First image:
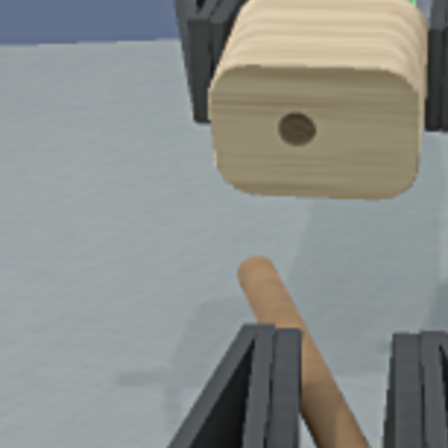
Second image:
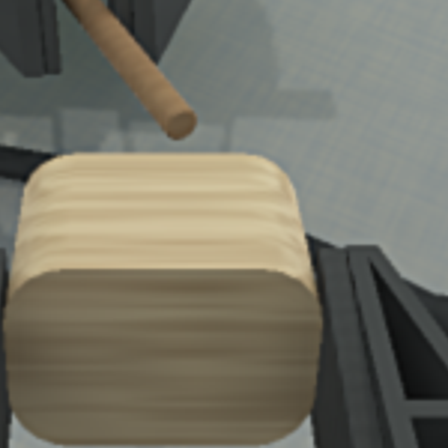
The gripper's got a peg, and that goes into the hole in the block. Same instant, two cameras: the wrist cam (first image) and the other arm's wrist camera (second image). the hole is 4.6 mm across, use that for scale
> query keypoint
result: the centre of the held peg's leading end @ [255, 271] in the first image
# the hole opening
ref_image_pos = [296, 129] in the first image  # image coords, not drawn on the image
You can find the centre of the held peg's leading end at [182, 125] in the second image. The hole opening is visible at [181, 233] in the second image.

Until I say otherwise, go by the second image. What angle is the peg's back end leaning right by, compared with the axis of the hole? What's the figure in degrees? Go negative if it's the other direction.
-22
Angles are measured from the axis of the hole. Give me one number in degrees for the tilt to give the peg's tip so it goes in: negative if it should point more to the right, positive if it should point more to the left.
+22°
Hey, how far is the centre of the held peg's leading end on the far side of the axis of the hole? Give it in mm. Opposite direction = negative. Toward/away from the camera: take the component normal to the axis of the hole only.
1.7
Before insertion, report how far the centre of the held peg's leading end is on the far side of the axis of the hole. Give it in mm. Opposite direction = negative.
1.7
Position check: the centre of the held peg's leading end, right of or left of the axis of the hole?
Right
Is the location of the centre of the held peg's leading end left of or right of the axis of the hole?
Right
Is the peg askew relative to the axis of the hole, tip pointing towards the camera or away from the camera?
Away
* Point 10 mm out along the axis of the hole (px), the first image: [285, 173]
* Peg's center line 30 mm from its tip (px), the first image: [337, 435]
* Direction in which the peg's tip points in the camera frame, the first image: [-0.27, -0.54, 0.80]
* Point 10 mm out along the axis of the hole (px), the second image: [178, 183]
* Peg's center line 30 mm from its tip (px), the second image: [88, 9]
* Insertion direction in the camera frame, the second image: [0.00, 0.56, -0.83]
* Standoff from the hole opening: 26.9 mm
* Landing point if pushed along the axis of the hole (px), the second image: [190, 248]
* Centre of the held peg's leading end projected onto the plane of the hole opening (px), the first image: [289, 141]
